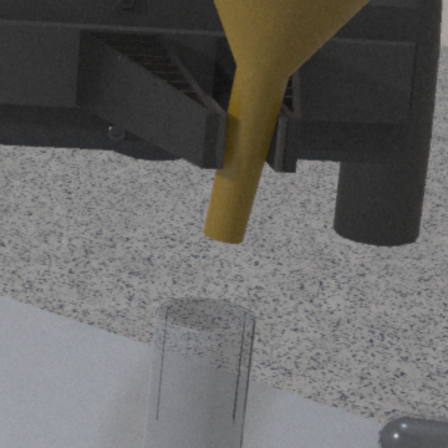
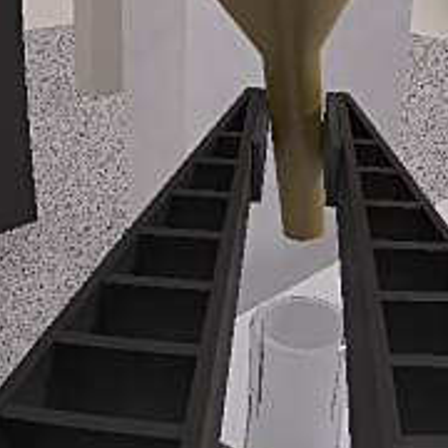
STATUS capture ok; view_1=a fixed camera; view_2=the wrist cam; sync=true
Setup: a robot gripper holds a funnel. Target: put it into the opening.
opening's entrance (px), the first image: (205, 314)
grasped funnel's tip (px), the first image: (223, 236)
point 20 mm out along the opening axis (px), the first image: (214, 230)
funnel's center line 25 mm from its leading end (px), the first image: (249, 128)
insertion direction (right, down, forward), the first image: [-0.07, 0.94, 0.32]
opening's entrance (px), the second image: (303, 324)
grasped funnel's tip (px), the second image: (304, 230)
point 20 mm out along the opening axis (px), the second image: (310, 243)
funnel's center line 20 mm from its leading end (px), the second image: (297, 141)
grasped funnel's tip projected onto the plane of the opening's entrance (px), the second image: (297, 310)
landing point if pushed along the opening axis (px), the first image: (214, 322)
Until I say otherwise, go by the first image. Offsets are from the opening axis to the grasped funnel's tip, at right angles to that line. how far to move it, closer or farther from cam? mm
farther, 4.7 mm
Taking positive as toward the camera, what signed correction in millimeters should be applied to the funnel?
-4.7 mm
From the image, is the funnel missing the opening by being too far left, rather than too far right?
No
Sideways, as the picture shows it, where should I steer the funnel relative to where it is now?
Further left
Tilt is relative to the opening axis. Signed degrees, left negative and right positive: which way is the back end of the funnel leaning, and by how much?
+7°
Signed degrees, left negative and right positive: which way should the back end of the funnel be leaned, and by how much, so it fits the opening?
-7°
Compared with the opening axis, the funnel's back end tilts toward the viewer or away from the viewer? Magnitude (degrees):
1 deg away
